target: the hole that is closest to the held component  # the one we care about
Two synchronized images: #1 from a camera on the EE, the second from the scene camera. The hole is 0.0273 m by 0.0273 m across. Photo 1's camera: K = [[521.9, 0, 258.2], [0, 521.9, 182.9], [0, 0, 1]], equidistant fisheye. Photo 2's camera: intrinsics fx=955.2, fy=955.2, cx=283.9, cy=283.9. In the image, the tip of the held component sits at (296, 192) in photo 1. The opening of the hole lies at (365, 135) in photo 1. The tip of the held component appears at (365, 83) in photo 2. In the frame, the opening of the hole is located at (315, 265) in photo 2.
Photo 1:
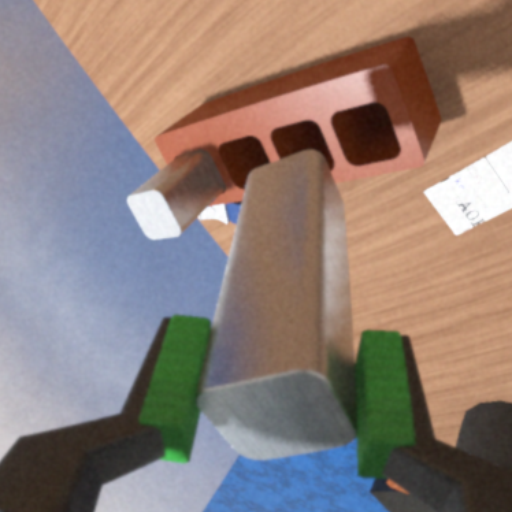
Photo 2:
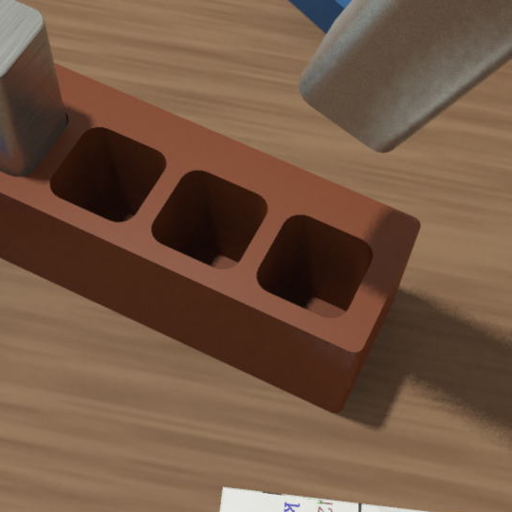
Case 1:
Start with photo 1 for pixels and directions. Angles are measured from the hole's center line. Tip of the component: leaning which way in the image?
Left
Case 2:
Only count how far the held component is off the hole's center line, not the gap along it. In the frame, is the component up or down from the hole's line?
It's up from the line in the frame.
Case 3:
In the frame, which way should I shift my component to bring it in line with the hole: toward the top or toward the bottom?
bottom
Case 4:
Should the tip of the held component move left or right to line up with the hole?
right
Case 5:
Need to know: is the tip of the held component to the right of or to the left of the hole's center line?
left
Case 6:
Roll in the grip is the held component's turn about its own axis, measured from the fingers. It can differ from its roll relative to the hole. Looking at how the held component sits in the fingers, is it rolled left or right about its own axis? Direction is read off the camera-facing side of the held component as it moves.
left
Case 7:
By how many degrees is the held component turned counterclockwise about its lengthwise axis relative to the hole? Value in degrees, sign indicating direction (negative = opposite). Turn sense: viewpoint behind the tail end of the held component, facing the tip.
-1
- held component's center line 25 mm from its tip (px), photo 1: (293, 237)
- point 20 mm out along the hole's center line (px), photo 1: (351, 155)
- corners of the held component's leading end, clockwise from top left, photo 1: (242, 172), (319, 144), (348, 212), (275, 236)
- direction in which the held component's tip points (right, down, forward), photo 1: [0.10, -0.48, 0.87]
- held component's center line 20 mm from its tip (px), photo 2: (407, 43)
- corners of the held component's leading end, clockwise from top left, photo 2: (344, 5), (437, 74), (387, 162), (289, 92)
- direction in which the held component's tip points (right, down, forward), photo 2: [-0.33, 0.21, 0.92]
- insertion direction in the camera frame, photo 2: [-0.06, 0.46, 0.88]
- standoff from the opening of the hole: 67.0 mm
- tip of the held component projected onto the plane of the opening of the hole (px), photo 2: (332, 237)
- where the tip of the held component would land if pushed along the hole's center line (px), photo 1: (358, 113)
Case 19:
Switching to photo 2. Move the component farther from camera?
No
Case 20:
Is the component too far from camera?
Yes
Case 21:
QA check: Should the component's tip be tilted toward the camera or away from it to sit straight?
The tip should be tilted 11° toward the camera.
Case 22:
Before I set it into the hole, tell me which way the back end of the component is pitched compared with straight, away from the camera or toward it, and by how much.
Toward the camera by 11°
